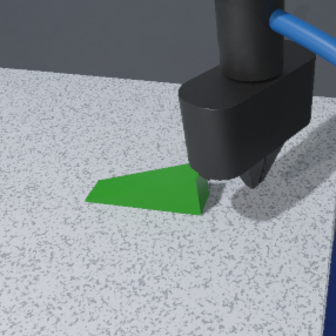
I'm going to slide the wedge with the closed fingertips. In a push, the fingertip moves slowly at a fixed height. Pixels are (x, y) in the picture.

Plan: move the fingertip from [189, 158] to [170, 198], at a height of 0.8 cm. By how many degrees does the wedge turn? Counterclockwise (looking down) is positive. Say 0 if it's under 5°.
-33
